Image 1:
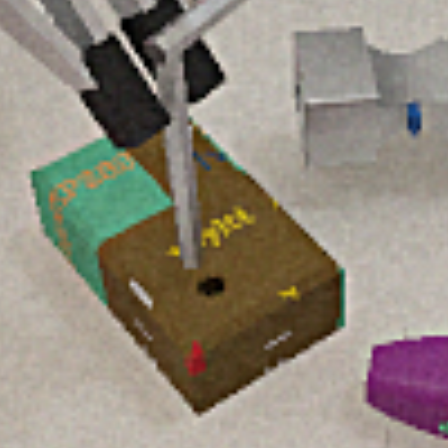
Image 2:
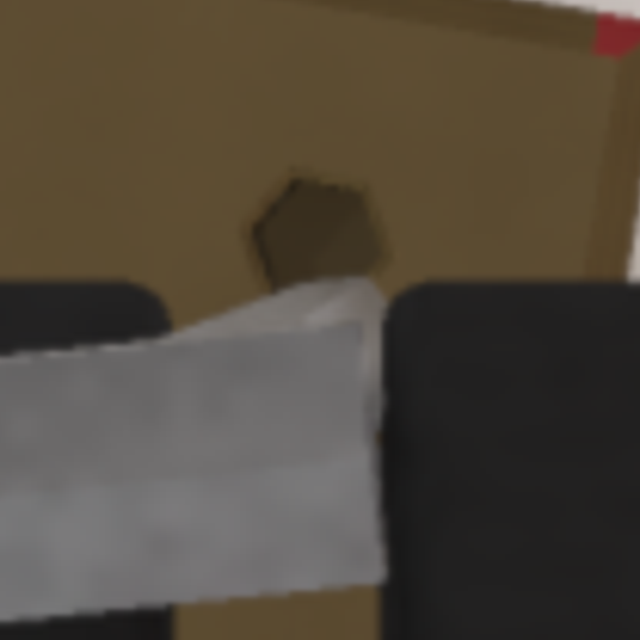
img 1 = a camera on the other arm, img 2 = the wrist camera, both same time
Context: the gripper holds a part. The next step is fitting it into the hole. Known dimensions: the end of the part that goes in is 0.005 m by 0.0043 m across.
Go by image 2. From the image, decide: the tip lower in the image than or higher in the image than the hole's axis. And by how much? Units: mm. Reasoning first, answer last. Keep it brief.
Tip at (342, 334), hole at (316, 242)
Gap along the axis ≈ 5.4 mm
Pushed straight in, it lands at (347, 329)
Its miss has a component of 87.1 px toward the bottom of the picture
Scale that way ≈ 24.65 px/mm
Offset = 87.1 / 24.65 = 3.5 mm
Answer: 3.5 mm lower
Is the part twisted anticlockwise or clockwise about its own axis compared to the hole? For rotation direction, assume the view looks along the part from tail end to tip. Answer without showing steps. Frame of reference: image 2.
anticlockwise
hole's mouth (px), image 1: (211, 285)
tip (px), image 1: (192, 262)
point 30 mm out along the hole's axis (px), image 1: (200, 179)
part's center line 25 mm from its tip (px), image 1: (181, 171)
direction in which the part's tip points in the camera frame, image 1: [-0.02, 0.65, 0.76]
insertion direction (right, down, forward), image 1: [-0.02, 0.65, 0.76]
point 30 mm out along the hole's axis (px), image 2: (268, 246)
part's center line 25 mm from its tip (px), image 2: (311, 369)
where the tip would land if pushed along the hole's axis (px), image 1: (194, 279)
